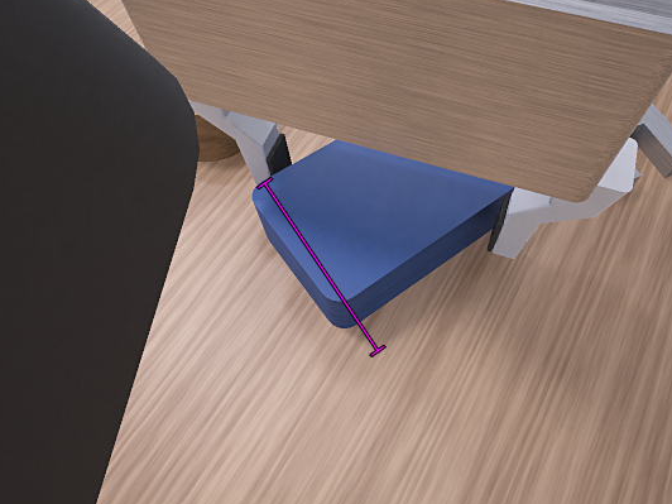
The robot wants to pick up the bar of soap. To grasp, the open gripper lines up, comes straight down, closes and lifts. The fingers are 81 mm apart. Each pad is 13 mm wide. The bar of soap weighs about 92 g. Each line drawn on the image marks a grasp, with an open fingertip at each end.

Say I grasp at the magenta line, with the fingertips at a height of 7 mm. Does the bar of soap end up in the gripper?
Yes
